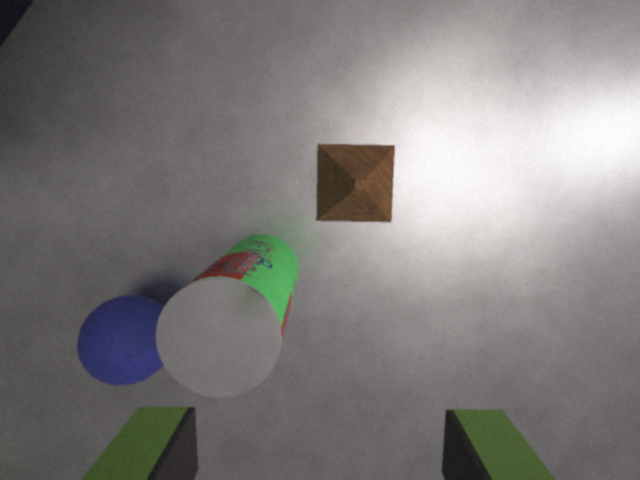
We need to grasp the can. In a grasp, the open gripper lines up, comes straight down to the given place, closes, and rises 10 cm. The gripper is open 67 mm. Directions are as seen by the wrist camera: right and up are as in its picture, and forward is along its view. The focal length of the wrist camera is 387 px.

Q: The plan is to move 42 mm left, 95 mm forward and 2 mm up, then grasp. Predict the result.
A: It's held firmly, and lifts cleanly.

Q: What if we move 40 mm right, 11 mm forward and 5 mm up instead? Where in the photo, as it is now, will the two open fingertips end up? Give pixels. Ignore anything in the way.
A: [341, 402] and [564, 404]
